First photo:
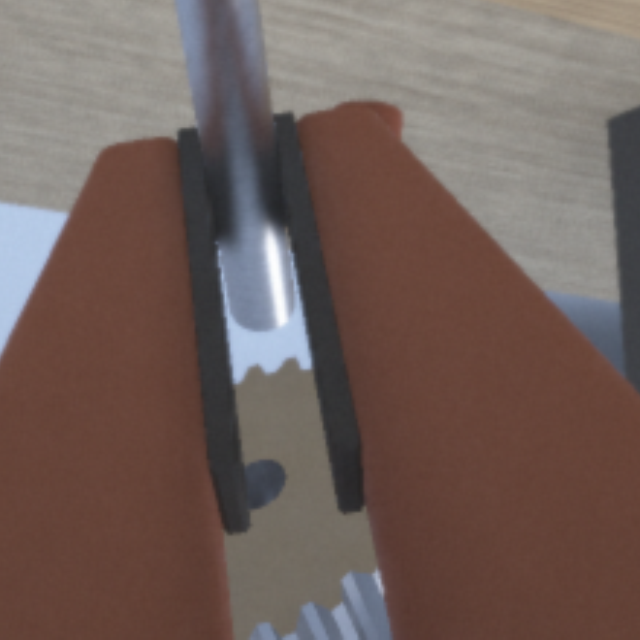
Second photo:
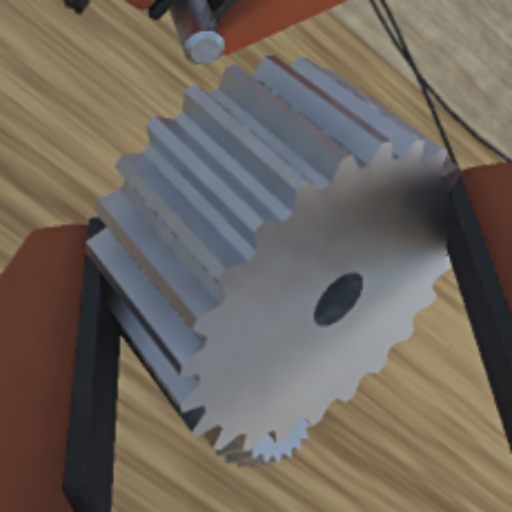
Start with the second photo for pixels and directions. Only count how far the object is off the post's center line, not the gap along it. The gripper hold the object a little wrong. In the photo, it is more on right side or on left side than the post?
Left side

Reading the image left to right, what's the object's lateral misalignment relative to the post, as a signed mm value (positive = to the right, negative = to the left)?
-3 mm

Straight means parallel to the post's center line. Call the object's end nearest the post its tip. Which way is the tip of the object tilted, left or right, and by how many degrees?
Left, 20 degrees

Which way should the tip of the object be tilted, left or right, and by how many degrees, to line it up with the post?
Right, 20 degrees

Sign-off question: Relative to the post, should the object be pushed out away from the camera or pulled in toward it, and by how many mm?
Out away from the camera, 2 mm

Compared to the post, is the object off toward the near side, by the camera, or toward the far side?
Toward the near side, 2 mm.

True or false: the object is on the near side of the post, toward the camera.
True
